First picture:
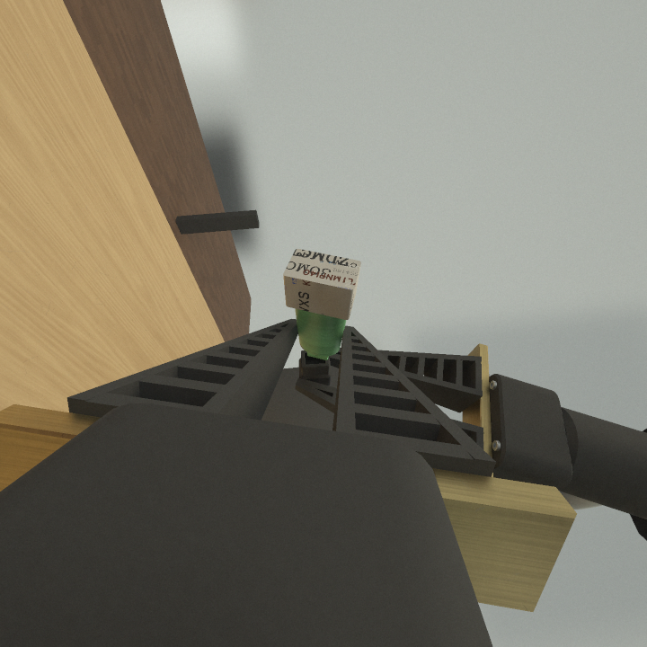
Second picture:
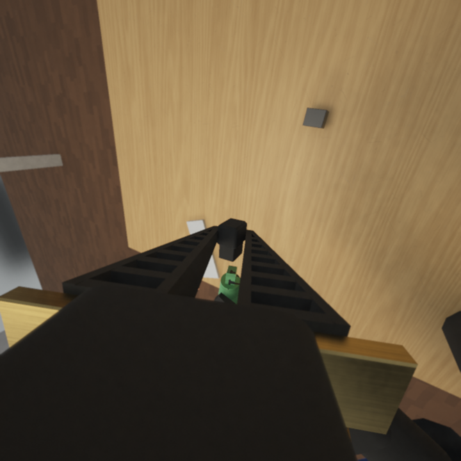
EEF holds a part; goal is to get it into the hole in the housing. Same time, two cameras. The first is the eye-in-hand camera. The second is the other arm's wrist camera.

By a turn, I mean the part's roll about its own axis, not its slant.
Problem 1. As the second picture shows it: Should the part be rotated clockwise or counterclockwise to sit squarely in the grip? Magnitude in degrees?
clockwise, 6.9 degrees

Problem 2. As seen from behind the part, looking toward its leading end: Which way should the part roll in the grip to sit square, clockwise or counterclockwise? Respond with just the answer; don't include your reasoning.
counterclockwise

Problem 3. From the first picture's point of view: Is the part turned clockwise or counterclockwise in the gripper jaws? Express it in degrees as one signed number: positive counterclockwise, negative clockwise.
-6.9
